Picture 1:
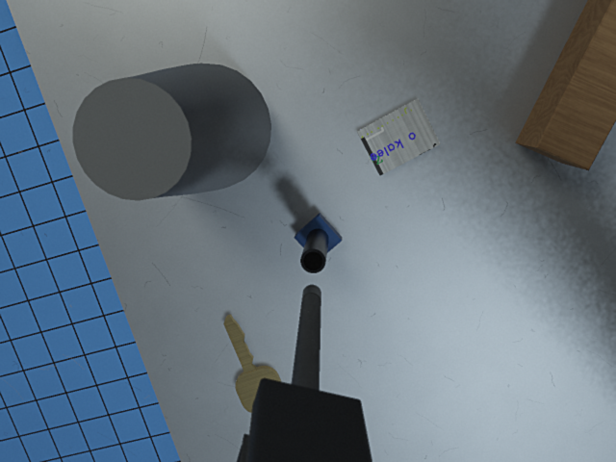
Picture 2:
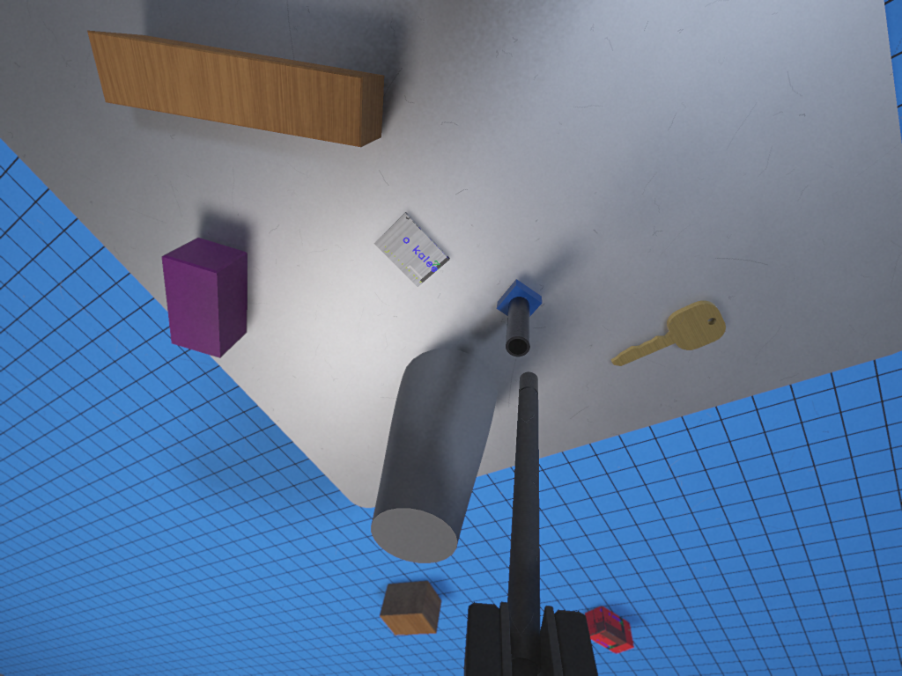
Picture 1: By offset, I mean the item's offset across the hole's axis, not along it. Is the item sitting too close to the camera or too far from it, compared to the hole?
Too far
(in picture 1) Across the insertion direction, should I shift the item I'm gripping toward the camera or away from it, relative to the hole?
I should shift it toward the camera.
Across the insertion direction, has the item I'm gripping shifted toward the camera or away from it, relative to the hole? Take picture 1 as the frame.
It has shifted away from the camera.
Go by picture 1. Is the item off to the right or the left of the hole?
It's off to the right.
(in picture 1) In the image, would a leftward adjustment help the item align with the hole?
Yes
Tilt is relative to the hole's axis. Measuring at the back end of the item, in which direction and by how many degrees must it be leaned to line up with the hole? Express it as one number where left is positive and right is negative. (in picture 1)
+2°
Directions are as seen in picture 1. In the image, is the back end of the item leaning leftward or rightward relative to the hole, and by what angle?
Rightward, 2°
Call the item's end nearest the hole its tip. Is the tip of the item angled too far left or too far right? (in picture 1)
Too far left
